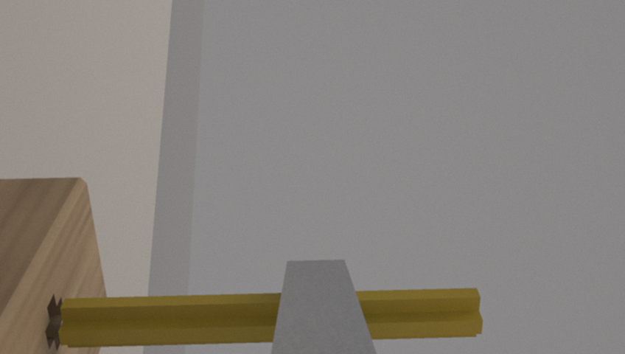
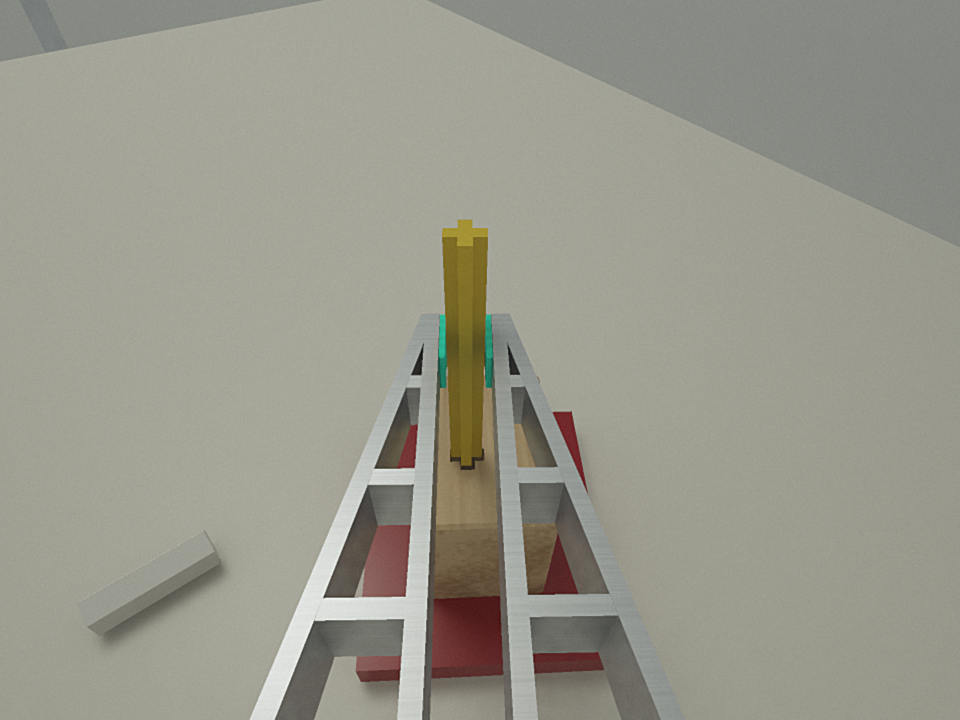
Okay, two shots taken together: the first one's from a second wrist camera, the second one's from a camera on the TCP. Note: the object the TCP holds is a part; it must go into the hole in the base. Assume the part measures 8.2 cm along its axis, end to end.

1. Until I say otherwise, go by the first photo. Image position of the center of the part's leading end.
(66, 323)
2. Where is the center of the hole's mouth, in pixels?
(55, 322)
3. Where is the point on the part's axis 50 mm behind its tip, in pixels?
(318, 316)
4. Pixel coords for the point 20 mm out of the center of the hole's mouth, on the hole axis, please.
(156, 320)
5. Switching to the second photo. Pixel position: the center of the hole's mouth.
(467, 455)
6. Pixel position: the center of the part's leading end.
(466, 452)
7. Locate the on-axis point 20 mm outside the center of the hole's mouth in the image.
(467, 416)
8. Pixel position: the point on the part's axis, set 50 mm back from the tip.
(465, 339)
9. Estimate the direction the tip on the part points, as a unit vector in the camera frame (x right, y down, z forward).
[-0.01, 0.68, 0.74]
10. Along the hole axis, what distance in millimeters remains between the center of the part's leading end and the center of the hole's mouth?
2 mm
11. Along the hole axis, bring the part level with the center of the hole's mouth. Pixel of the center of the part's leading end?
(466, 456)
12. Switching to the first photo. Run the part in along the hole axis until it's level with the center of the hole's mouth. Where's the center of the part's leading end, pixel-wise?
(54, 323)
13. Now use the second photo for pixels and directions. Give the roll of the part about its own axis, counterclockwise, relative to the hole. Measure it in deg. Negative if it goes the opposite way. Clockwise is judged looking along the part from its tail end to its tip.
-2
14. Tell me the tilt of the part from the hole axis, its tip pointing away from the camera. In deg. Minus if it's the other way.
0
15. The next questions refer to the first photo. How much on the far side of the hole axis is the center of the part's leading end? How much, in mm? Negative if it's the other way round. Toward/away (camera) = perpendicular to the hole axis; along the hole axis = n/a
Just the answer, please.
-1
